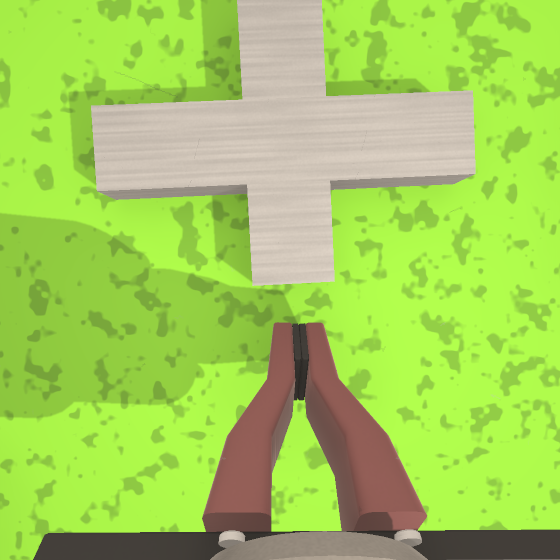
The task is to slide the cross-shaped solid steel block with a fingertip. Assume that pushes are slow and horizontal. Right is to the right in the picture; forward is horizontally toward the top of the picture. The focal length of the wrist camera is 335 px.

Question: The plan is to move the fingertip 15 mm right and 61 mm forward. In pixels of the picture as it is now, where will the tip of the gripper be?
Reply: (336, 183)

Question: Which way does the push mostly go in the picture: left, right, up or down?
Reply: up

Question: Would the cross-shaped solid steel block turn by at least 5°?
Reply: Yes.

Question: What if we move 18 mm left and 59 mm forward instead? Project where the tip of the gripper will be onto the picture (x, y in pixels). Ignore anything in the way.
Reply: (250, 187)

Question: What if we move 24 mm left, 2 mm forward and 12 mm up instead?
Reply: (230, 346)

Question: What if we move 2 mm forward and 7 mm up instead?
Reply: (298, 343)
